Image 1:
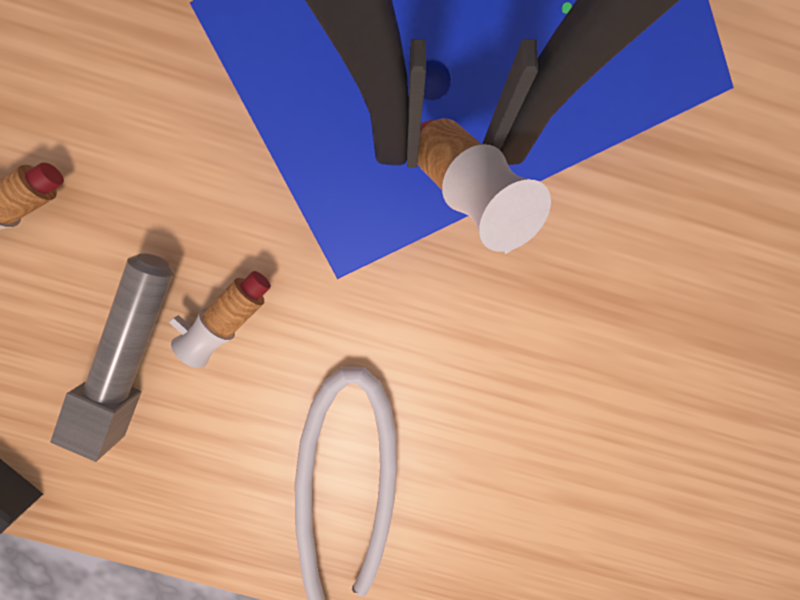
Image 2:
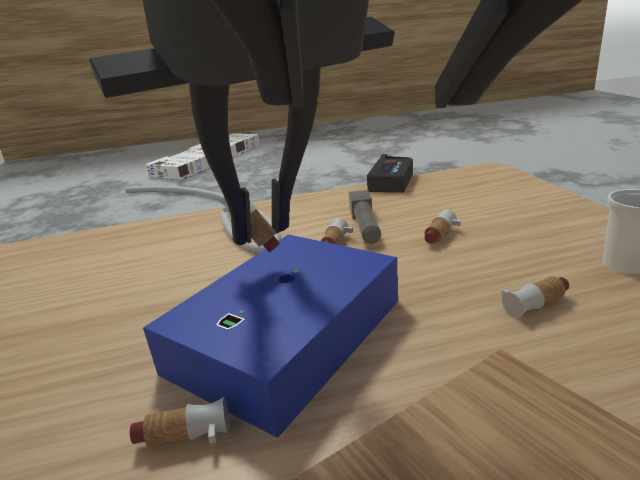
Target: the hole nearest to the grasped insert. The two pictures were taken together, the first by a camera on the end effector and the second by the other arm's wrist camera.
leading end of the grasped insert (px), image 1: (428, 136)
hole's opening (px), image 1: (432, 80)
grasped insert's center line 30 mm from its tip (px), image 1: (503, 205)
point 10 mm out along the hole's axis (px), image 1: (434, 70)
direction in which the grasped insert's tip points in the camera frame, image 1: [-0.36, -0.62, 0.69]
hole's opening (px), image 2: (286, 278)
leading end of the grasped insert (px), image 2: (274, 247)
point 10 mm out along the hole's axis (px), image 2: (284, 259)
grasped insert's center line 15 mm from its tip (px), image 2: (254, 224)
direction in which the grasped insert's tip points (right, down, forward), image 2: [0.62, 0.77, 0.17]
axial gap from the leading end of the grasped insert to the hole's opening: 11.1 mm
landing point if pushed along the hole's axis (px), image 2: (277, 267)
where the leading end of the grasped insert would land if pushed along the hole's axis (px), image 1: (427, 140)
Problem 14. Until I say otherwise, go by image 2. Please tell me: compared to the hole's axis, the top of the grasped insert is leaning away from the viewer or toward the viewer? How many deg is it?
away, 16.8°
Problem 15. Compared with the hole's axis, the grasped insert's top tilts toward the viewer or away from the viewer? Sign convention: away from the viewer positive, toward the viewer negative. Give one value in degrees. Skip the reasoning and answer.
16.8
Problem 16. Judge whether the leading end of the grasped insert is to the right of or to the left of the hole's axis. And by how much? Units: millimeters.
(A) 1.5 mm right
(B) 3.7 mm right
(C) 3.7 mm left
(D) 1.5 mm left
C
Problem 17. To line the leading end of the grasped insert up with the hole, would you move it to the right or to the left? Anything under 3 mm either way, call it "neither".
right
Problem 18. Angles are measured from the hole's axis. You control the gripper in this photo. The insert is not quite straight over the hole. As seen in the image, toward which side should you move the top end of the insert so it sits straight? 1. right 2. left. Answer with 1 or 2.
1
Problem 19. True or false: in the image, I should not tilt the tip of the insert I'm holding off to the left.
False
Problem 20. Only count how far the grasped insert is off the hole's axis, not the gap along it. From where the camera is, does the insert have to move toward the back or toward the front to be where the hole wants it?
front
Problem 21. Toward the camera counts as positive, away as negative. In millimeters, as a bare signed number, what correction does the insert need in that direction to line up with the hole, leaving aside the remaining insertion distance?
12.2
